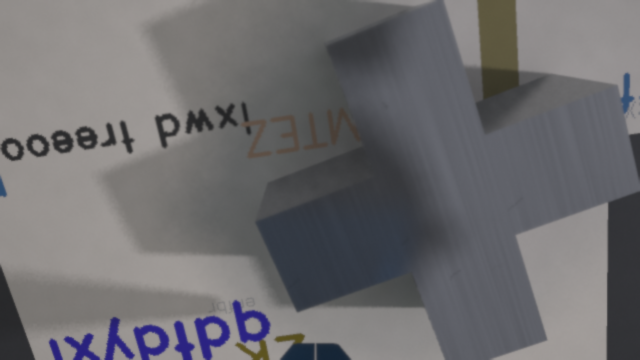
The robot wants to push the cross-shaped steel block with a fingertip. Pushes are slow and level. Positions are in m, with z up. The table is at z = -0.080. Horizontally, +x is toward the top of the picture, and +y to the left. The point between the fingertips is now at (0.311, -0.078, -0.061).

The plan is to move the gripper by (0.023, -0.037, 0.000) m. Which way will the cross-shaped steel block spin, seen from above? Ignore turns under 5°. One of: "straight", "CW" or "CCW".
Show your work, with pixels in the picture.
The push goes from (315, 351) to (494, 255).
In the picture, it goes mostly right.
The center of mass is at (431, 186). Projected to the push's height, it's at (438, 194).
The push's line passes below the center of mass.
Pushing right, below the center of mass, turns it counterclockwise.
Answer: CCW

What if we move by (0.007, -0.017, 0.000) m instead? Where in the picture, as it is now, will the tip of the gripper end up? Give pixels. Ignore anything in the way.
(391, 322)
